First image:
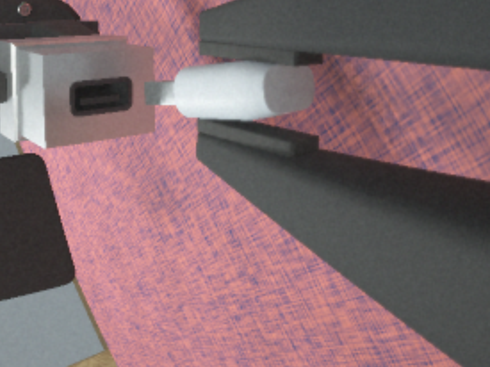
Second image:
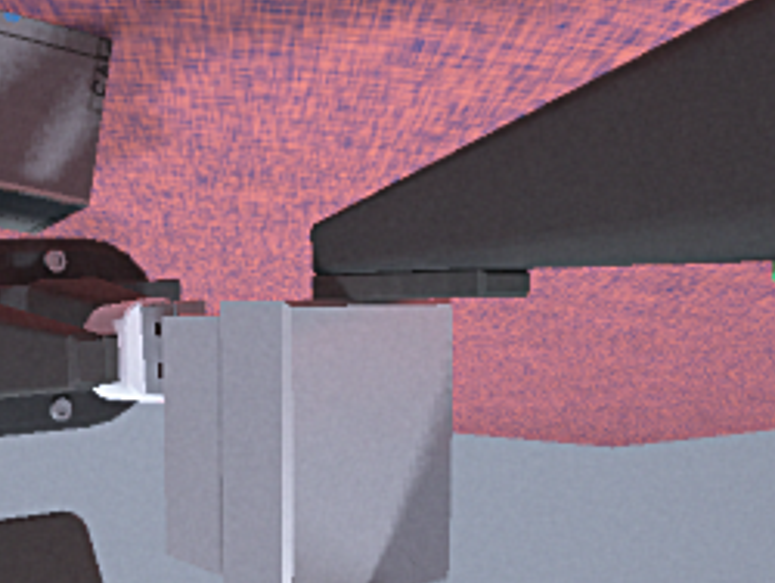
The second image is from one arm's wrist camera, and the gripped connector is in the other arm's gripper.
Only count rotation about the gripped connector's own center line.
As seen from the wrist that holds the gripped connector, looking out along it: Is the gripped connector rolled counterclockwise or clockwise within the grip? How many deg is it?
0°
